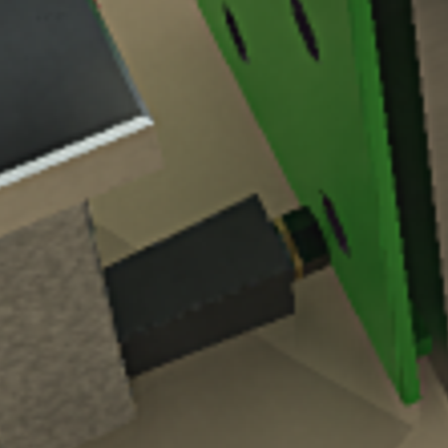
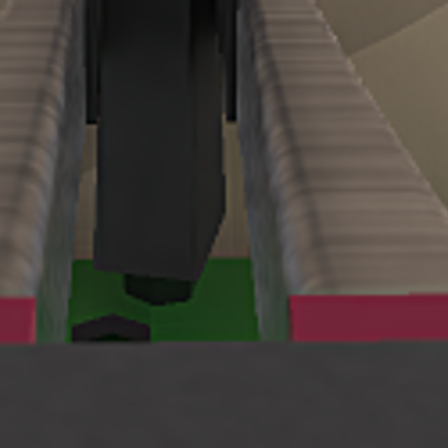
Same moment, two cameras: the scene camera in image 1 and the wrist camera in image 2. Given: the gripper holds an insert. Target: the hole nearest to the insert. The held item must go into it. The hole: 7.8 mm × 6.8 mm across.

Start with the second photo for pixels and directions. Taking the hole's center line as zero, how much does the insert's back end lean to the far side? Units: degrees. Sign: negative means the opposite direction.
1

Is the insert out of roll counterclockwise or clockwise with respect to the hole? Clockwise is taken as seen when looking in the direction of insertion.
clockwise

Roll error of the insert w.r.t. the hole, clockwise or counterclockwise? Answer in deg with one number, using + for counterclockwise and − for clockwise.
-13

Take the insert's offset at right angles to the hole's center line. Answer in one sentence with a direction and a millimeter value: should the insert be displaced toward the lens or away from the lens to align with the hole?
It should be displaced 6.9 mm toward the lens.

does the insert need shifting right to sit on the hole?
no

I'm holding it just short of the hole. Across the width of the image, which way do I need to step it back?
To the left.

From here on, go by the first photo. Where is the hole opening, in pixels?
(335, 225)

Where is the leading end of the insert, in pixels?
(319, 234)

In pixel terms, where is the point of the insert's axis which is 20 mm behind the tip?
(141, 313)

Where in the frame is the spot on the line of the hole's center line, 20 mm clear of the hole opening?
(153, 303)

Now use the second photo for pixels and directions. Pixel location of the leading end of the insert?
(161, 287)

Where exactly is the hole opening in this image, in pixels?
(110, 338)

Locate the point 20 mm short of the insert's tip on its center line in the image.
(160, 82)

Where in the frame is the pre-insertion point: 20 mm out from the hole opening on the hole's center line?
(108, 126)

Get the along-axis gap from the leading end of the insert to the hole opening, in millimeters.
0.7 mm

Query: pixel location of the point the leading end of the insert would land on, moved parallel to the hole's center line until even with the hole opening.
(162, 294)

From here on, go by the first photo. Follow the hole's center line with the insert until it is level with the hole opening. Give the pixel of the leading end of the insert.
(325, 231)
